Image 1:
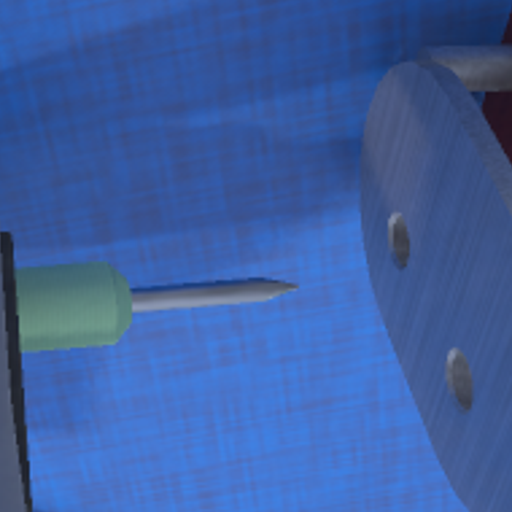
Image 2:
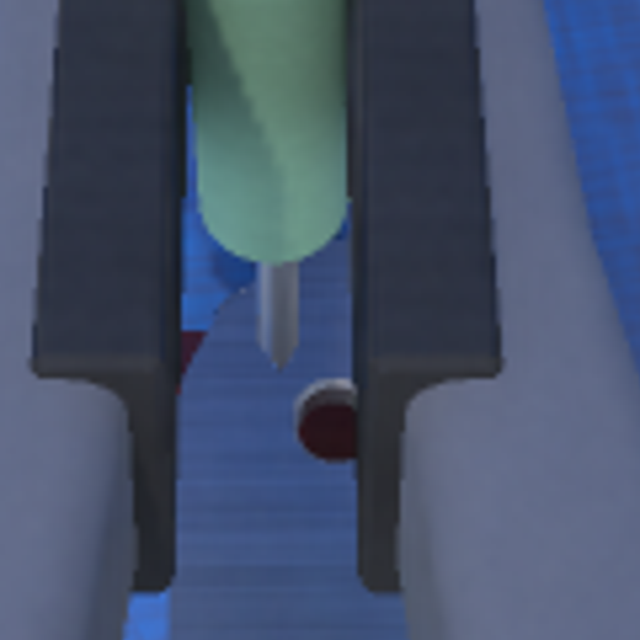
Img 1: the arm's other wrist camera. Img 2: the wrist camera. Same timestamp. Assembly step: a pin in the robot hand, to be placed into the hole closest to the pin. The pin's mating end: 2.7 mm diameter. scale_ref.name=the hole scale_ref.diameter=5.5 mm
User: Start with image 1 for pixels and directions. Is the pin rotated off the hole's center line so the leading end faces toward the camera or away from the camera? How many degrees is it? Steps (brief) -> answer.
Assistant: Leading end at (297,286)
20 mm back along its center line: (117,301)
If it were straight, that would be at (116,293)
The difference has a component of 0.3 px toward the camera
At about 1.44 px/mm, that's 0.3 / 1.44 = 0.2 mm
Its rear end leans asin(0.2 / 20) = 1° that way, so its leading end points away from the camera
Final answer: away, 1°

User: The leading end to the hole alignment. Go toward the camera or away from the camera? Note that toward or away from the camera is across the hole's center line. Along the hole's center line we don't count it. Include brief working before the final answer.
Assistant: Image 1: leading end at (297,286), hole at (398,241)
Image 2: leading end at (280,367), hole at (336,420)
Let g be the gap along the axis, d the offset away from image 1's camera, and s the offset downward in image 1
s ≈ 4.5 mm
In image 1 it looks 10.8 mm out along the axis: 0.94 g + 0.34 d - 0.01 s = 10.8
In image 2 it looks -3.8 mm across the axis (right is positive): -0.78 d - 0.62 s = -3.8
Solving: g = 11.1 mm, d = 1.3 mm
Final answer: toward

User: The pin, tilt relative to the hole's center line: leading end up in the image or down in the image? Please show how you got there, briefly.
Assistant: Leading end at (297,286)
20 mm back along its center line: (117,301)
If it were straight, that would be at (116,293)
The difference has a component of 8.6 px down in the image
At about 9.33 px/mm, that's 8.6 / 9.33 = 0.9 mm
Its rear end leans asin(0.9 / 20) = 3° that way, so its leading end points up in the image
Final answer: up

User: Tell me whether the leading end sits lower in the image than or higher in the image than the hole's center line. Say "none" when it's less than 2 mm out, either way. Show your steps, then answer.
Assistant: Leading end at (297,286), hole at (398,241)
Gap along the axis ≈ 11.1 mm
Pushed straight in, it lands at (398,282)
Its miss has a component of 41.7 px down in the image
Scale that way ≈ 9.28 px/mm
Offset = 41.7 / 9.28 = 4.5 mm
Final answer: lower
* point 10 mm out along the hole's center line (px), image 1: (307,244)
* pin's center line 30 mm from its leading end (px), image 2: (270,110)
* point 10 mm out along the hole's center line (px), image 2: (339,341)
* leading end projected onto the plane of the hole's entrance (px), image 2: (279,455)
